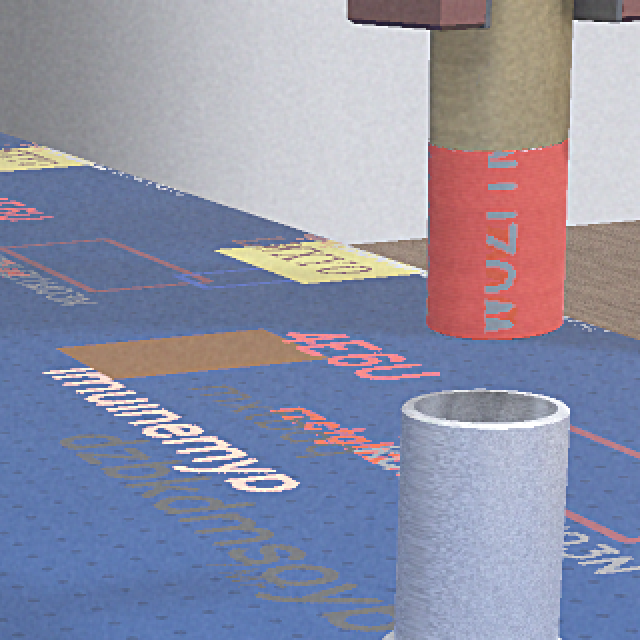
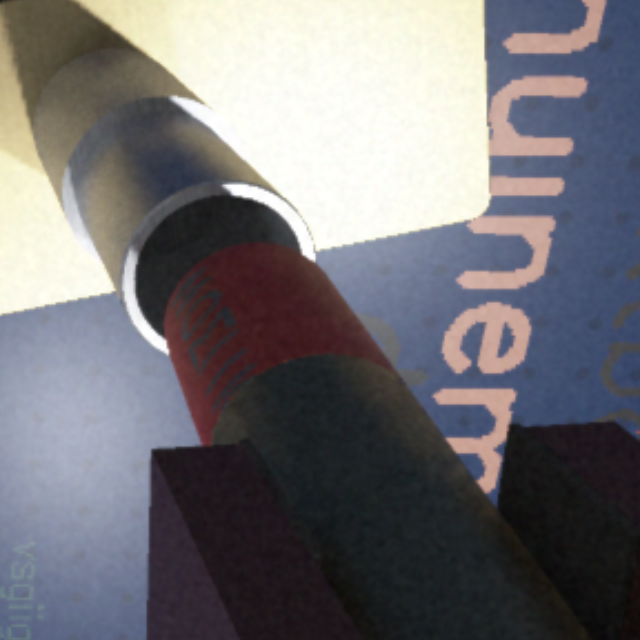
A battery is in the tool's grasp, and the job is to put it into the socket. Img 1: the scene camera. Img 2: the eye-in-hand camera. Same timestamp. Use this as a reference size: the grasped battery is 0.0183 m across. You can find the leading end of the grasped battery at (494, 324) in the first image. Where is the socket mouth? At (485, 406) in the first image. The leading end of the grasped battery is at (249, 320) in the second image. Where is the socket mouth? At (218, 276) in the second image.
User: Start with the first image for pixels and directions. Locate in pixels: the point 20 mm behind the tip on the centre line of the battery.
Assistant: (497, 181)
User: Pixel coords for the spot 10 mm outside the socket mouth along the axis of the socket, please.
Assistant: (488, 336)
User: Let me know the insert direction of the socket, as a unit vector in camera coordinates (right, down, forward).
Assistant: [0.04, 0.95, 0.30]
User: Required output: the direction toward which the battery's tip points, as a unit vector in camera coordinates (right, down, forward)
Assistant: [0.07, 0.93, 0.35]
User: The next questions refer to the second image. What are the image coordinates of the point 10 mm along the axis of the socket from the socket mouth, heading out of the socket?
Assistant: (242, 308)
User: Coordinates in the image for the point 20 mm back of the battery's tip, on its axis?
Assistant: (298, 414)
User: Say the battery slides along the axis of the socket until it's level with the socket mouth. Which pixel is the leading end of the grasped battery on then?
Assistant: (221, 281)
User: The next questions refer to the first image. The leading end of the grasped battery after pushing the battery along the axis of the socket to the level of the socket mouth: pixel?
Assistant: (490, 407)
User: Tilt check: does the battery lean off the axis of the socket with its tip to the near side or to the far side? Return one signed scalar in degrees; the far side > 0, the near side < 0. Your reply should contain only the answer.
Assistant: 4
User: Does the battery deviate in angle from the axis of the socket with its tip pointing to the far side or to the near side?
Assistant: Far side
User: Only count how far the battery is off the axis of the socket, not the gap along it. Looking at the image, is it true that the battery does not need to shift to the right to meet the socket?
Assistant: Yes
